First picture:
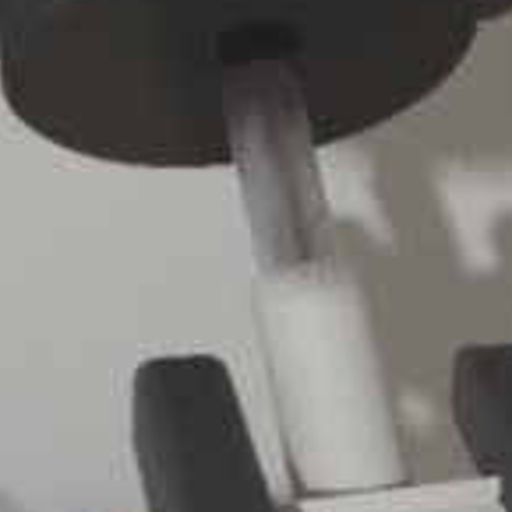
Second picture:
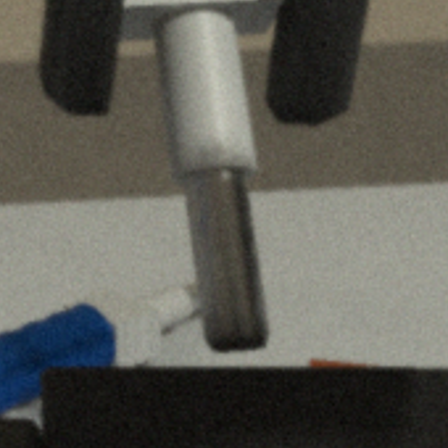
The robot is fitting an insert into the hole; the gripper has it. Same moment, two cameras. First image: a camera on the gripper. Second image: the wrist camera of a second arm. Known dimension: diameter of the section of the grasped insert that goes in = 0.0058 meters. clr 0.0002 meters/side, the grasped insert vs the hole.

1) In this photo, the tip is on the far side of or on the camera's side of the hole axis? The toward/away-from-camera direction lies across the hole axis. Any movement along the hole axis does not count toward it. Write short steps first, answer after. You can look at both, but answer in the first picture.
The first picture: tip at (255, 72), hole at (258, 43)
The second picture: tip at (238, 349), hole at (241, 367)
Let g be the gap along the axis, d the offset away from the first picture's camera, and s the offset to the right in the first picture
s ≈ -0.7 mm
In the first picture it looks 2.0 mm out along the axis: 0.88 g + 0.47 d = 2.0
In the second picture it looks 1.6 mm out along the axis: 1.0 g + 0.01 d = 1.6
Solving: g = 1.6 mm, d = 1.3 mm
Answer: Far side

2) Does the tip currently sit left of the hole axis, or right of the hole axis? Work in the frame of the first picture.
Left

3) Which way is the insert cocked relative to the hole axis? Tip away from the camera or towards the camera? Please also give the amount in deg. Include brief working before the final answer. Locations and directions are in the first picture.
If it were straight, the insert would be seen about 63° from end-on
It's seen about 70° from end-on
Its tail end leans 70 - 63 = 7° away from the camera, so its tip points towards the camera
Answer: 7° towards

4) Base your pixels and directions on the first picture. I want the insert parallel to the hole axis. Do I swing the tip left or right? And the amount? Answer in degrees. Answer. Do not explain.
1° right
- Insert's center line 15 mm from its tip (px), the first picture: (301, 269)
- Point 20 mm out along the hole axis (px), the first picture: (313, 300)
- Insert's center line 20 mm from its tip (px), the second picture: (207, 130)
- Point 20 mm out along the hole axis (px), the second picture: (226, 139)
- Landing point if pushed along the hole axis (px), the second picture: (239, 367)
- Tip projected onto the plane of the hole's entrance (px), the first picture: (251, 54)

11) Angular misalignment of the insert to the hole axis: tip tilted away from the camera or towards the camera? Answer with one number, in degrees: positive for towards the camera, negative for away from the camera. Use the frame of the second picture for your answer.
+5

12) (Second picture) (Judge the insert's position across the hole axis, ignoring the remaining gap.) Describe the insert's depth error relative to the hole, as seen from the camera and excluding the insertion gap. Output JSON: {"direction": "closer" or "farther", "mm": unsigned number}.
{"direction": "farther", "mm": 1.6}
